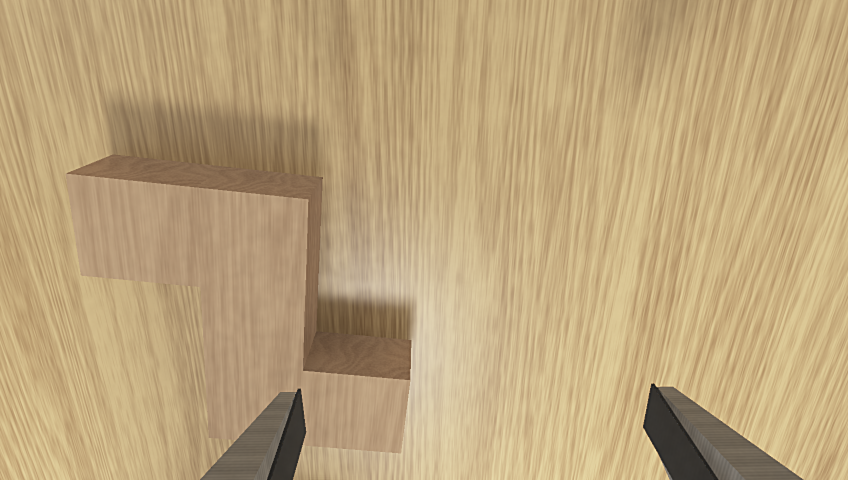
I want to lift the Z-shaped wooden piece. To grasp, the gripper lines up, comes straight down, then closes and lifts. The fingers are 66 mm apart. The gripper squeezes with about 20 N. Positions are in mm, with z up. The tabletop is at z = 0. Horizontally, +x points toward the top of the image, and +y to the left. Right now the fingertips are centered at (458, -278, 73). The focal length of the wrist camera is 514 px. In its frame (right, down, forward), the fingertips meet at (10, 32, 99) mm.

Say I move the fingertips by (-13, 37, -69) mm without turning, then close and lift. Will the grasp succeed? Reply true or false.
false

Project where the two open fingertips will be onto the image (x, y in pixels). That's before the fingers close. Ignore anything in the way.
(237, 297) and (440, 294)

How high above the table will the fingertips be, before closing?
4 mm

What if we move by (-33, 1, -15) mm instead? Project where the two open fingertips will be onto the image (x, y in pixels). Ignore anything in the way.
(325, 478) and (597, 474)

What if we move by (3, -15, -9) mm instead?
(382, 367) and (701, 362)
